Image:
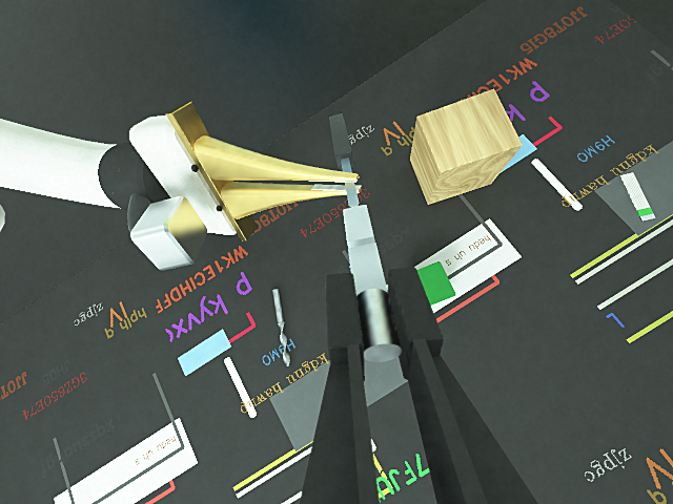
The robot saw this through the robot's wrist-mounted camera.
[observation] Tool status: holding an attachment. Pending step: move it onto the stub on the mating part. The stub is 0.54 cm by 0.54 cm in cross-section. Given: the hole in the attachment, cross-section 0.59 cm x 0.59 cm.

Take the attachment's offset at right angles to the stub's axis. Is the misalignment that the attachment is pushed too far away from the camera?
No
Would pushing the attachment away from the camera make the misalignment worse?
No
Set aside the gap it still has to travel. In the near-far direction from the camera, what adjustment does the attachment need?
Move it farther from the camera.
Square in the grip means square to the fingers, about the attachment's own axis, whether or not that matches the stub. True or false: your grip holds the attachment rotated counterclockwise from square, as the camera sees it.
True
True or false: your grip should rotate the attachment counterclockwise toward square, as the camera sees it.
False
